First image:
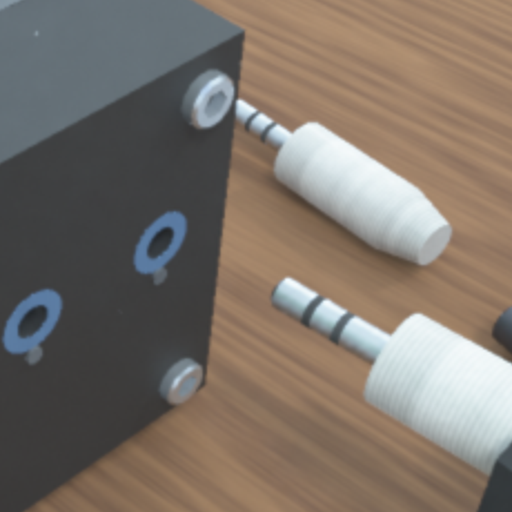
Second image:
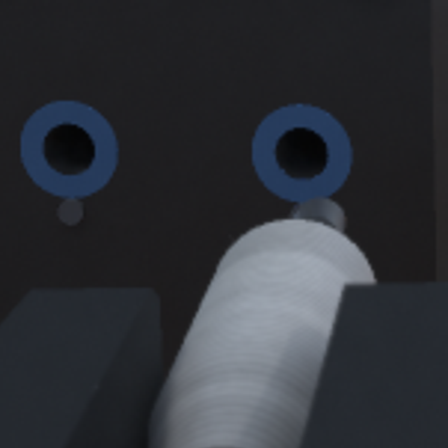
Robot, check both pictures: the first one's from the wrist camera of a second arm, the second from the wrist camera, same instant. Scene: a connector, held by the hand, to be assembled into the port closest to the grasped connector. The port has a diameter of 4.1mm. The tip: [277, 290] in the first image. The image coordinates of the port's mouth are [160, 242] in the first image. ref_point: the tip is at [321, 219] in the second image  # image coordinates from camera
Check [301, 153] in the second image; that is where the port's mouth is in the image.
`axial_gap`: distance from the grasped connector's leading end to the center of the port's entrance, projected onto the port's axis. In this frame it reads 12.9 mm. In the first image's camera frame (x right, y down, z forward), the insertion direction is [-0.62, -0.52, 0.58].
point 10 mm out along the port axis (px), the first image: [227, 291]
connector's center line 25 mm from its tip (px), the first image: [495, 417]
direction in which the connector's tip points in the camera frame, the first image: [-0.71, -0.47, 0.53]
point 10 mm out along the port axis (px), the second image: [268, 197]
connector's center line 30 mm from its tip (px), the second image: [255, 417]
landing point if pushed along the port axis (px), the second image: [359, 161]
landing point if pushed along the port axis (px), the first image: [189, 228]

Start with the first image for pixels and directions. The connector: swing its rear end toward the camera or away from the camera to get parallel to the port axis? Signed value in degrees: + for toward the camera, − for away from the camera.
4

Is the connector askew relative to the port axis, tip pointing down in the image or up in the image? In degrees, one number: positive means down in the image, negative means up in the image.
5

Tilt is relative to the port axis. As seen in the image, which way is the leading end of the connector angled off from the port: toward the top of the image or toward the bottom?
bottom

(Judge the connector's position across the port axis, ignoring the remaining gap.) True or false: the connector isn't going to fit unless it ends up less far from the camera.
True

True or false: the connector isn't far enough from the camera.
False
